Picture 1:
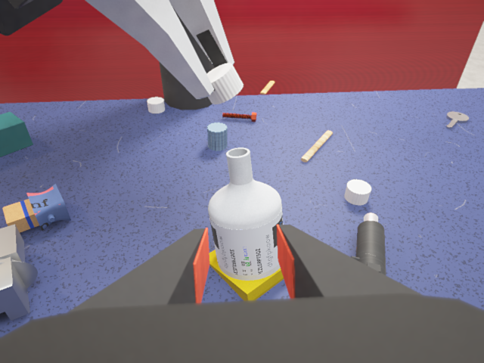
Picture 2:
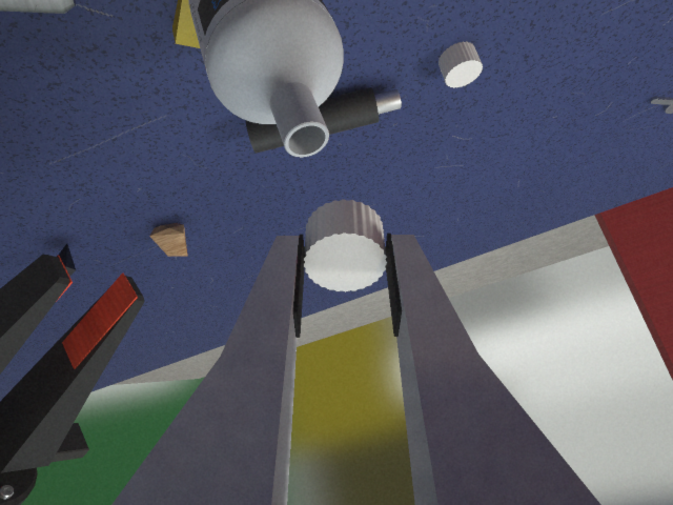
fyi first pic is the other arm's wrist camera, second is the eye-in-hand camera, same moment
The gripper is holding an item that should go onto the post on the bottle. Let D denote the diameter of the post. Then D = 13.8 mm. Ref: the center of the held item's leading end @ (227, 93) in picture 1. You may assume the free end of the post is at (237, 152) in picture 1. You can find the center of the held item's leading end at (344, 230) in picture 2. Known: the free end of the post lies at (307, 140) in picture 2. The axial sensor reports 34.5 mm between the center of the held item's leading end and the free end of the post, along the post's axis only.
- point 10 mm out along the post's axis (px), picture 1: (235, 136)
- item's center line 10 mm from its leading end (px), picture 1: (217, 77)
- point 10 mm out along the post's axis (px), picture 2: (316, 165)
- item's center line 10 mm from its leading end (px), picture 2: (345, 257)
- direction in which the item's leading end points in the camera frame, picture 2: [-0.01, -0.68, 0.73]
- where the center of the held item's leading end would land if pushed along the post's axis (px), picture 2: (306, 135)
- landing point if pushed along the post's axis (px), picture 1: (234, 152)
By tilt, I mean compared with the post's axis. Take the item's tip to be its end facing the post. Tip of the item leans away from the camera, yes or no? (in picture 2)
Yes
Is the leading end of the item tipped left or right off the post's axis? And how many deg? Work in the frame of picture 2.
13° right
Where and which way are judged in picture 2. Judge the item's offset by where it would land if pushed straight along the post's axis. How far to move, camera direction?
1.9 mm away from the camera.
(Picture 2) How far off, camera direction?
1.9 mm too close to the camera.
